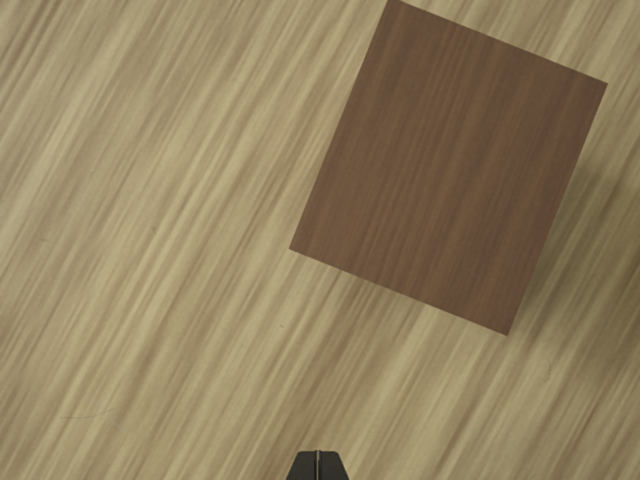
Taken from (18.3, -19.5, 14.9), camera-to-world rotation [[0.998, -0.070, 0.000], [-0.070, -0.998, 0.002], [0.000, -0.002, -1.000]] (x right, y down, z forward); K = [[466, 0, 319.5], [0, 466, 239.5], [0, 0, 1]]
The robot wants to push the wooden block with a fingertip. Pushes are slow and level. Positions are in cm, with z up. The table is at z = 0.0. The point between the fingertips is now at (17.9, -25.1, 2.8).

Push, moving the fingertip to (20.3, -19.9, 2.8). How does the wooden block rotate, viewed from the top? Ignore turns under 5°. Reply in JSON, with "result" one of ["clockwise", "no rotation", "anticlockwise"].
{"result": "no rotation"}
